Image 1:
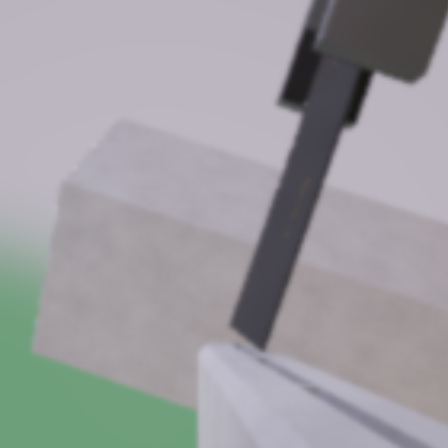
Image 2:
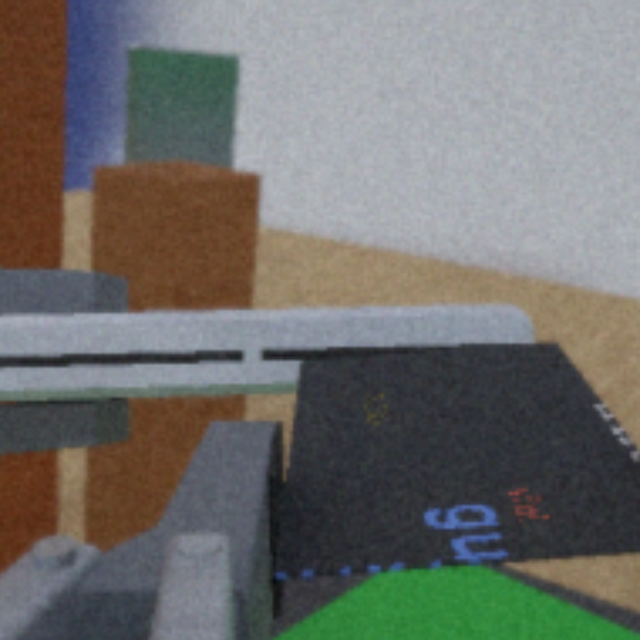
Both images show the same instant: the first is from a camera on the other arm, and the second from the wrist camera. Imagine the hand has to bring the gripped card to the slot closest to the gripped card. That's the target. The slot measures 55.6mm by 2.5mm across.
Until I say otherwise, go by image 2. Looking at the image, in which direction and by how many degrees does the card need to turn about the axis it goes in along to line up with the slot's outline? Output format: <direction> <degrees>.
clockwise 3.6
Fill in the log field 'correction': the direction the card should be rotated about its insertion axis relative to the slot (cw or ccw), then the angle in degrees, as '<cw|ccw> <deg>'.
cw 3.6
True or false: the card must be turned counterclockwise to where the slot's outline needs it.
False
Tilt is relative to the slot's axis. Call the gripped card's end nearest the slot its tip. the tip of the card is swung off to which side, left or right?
right
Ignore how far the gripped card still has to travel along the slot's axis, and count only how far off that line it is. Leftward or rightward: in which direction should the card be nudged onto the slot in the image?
Leftward
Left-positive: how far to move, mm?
7.6 mm
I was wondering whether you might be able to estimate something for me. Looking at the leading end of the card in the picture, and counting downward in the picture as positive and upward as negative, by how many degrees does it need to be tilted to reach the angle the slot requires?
+18.9°
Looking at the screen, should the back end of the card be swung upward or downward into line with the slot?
upward
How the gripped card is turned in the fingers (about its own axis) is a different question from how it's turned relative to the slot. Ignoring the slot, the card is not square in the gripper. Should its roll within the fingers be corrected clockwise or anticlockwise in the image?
Clockwise
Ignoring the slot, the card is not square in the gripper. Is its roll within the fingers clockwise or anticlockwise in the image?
Anticlockwise
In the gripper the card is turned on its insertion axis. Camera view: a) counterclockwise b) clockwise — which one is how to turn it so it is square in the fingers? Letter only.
b
